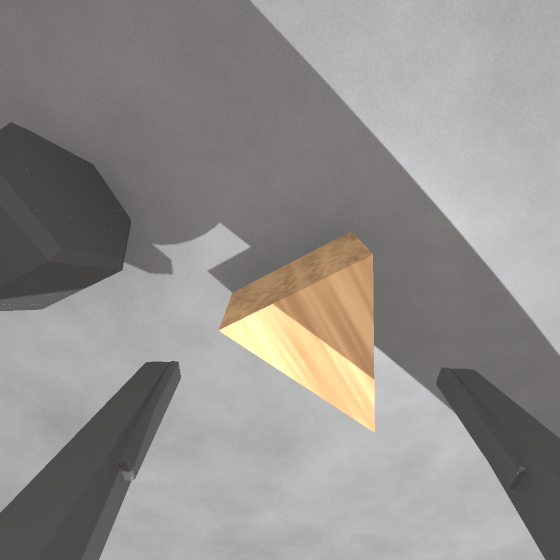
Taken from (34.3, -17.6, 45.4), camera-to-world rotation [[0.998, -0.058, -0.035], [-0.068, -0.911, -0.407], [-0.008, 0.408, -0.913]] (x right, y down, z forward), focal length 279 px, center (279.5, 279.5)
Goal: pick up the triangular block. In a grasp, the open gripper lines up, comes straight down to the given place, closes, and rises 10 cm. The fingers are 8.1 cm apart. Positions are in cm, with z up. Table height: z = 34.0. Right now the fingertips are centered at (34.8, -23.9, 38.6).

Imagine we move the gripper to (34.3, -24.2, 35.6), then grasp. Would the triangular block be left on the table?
No

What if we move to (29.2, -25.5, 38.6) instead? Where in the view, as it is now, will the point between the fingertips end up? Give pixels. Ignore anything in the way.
(148, 416)

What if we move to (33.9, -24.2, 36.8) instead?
(281, 346)

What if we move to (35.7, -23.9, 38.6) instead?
(339, 370)

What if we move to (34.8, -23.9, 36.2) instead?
(304, 329)

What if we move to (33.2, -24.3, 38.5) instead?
(260, 382)
